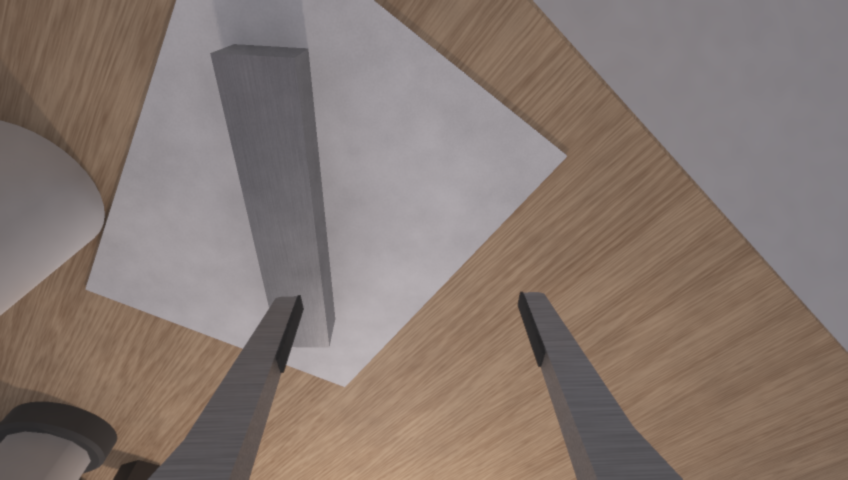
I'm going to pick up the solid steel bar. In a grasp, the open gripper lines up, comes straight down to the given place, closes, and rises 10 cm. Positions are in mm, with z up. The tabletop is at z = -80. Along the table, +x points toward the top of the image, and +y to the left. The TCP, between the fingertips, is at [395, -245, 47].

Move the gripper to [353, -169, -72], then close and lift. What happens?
It's held firmly, and lifts cleanly.

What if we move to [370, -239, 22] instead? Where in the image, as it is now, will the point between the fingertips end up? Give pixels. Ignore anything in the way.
[398, 304]

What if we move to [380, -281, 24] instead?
[510, 286]

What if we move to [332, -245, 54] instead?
[414, 439]

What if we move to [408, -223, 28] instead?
[342, 230]
